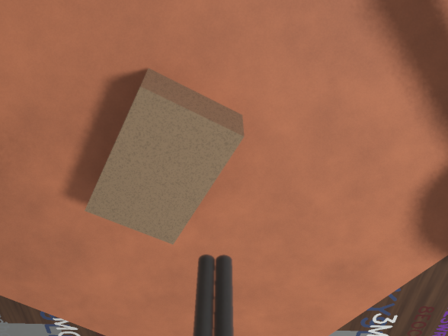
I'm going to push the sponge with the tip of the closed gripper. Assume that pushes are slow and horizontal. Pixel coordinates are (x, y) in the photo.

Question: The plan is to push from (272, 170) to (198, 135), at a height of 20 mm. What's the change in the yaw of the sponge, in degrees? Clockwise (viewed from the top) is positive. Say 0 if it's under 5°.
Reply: -20

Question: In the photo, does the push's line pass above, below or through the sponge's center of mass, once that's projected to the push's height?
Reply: Above it

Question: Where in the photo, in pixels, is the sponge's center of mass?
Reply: (161, 163)

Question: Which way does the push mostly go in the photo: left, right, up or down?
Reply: left
